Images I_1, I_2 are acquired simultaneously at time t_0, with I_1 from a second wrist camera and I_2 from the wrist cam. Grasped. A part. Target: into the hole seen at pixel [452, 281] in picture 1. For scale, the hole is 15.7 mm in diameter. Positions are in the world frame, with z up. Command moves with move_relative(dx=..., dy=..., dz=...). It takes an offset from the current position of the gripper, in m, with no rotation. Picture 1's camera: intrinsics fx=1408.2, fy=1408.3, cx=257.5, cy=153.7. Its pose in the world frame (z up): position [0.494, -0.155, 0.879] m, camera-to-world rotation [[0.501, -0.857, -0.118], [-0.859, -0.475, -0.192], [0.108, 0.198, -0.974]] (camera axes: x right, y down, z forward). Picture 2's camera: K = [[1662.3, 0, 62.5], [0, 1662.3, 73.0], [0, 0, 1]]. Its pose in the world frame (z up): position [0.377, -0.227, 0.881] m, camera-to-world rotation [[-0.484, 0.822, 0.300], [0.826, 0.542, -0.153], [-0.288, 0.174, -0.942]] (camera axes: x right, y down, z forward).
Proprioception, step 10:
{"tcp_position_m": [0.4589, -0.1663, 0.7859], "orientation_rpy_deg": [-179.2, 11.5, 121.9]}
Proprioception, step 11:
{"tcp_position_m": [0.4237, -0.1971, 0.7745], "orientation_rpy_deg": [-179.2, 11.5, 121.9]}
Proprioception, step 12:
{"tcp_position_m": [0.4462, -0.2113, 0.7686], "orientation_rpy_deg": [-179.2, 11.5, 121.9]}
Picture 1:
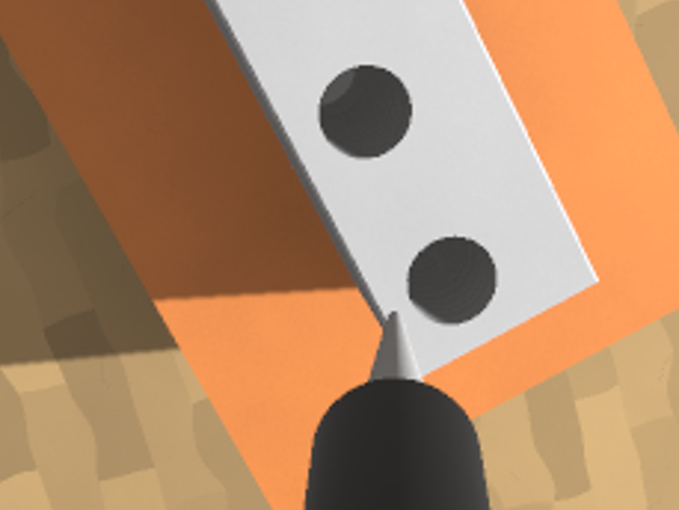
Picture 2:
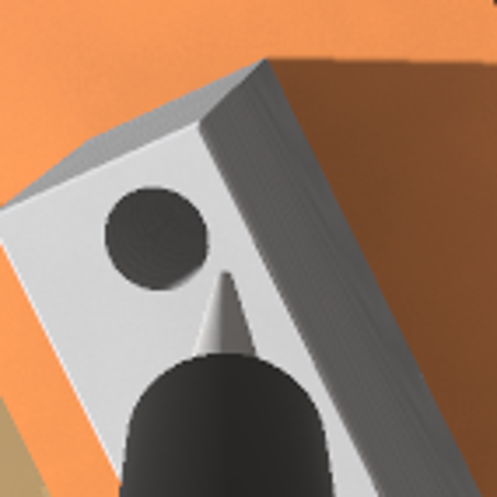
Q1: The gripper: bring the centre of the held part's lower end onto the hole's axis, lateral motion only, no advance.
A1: move_relative(dx=0.0073, dy=-0.0115, dz=0.0000)
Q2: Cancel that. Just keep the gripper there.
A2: move_relative(dx=0.0000, dy=0.0000, dz=0.0000)
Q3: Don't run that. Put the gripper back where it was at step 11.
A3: move_relative(dx=-0.0225, dy=0.0142, dz=0.0059)
